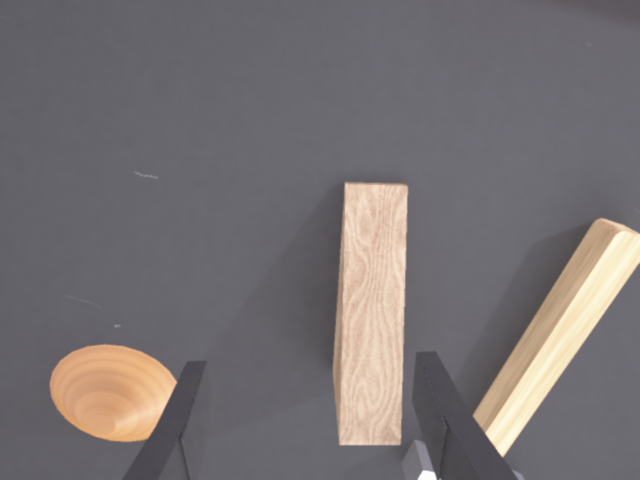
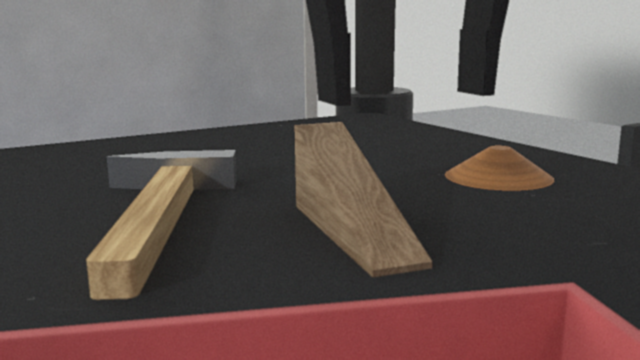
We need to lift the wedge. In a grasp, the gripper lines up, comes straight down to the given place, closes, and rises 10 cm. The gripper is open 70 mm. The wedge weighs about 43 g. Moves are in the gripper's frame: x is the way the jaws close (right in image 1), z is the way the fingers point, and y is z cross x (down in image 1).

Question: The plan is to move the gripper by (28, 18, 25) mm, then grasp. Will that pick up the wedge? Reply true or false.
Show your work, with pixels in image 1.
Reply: Open fingertips: (296, 371) and (462, 364)
Their height above the table: 39 mm
Way in: clear.
Between the pads: nothing. They close 3 mm short of it.
Answer: false

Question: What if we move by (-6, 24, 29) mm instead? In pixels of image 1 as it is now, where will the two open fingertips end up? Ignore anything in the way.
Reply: (217, 378) and (379, 371)

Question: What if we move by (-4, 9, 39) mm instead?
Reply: (222, 336) and (382, 330)

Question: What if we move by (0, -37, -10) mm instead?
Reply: (188, 309) and (431, 300)
